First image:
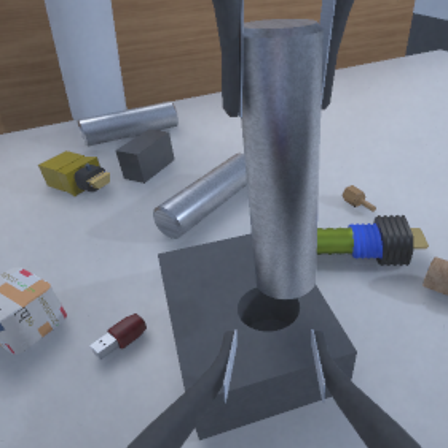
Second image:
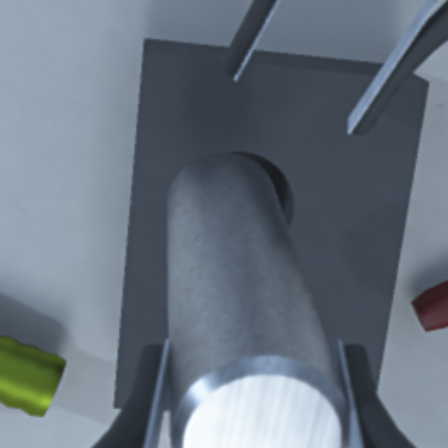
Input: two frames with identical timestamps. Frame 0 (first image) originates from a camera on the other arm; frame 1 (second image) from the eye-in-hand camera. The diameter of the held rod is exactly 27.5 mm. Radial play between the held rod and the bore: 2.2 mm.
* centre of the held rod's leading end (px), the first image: (285, 282)
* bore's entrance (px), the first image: (268, 307)
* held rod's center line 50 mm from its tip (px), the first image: (282, 183)
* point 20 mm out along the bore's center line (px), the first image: (267, 278)
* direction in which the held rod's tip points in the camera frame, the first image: [0.04, 0.78, 0.62]
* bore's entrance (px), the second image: (236, 208)
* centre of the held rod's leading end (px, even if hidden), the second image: (221, 202)
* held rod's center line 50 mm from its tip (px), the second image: (236, 289)
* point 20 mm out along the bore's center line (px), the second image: (243, 230)
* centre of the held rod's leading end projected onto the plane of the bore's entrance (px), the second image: (215, 180)
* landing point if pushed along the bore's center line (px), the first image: (285, 314)
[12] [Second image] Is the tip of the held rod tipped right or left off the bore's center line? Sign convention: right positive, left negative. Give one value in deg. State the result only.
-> 2
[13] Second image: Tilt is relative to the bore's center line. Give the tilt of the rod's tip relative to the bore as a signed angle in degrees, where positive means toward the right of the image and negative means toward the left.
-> +2°
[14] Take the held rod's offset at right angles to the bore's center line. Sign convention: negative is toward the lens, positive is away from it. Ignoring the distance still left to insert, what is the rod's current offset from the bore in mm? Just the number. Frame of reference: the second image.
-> -9.3
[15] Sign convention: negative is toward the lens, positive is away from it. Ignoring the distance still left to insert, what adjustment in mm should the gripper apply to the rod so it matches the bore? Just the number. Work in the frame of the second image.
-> 9.3
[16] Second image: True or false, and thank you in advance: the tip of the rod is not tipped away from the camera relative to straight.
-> True
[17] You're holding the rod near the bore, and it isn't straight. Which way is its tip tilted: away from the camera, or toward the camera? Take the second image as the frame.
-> toward
